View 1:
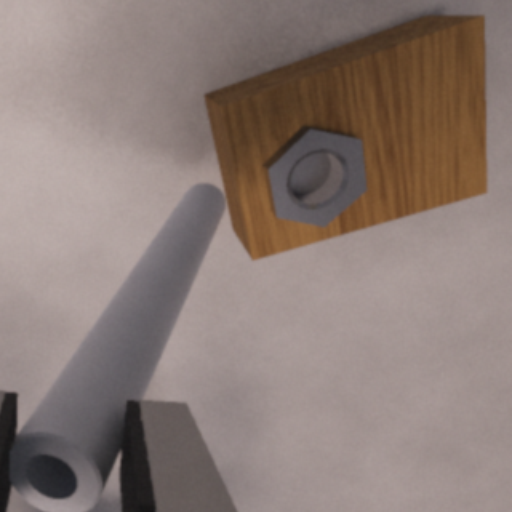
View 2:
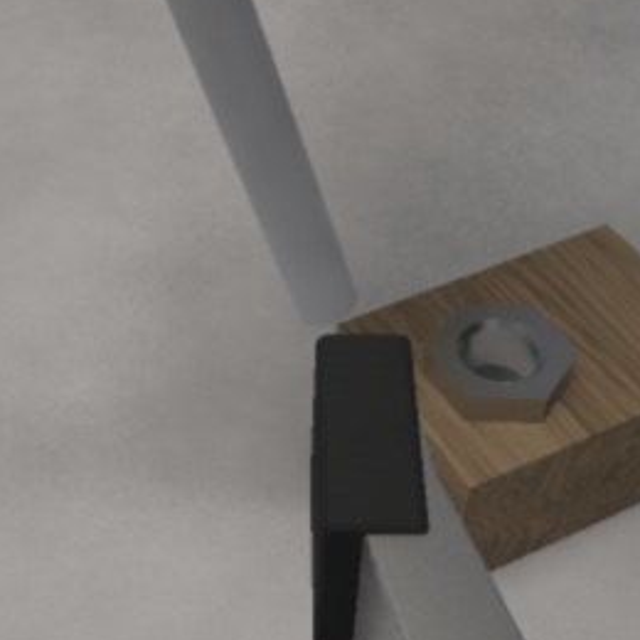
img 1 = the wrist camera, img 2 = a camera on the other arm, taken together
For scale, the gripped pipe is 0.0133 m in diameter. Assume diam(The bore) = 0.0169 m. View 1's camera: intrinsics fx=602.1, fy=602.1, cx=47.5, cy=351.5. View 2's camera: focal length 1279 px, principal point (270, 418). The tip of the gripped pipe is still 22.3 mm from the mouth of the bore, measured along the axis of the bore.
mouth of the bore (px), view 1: (317, 180)
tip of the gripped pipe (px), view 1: (203, 204)
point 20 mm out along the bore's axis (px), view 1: (339, 195)
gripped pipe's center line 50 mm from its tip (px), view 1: (172, 259)
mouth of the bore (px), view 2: (501, 349)
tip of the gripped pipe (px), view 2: (326, 302)
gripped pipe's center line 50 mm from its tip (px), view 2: (251, 110)
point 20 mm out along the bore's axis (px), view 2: (514, 282)
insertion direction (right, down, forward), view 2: [0.00, 0.67, 0.74]
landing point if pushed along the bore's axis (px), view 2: (323, 378)
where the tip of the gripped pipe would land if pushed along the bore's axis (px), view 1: (193, 186)
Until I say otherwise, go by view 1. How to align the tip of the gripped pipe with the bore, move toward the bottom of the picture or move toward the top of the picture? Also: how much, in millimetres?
up, 2.9 mm
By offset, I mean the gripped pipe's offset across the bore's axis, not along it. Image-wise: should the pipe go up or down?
Up
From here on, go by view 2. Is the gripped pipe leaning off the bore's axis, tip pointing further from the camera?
yes
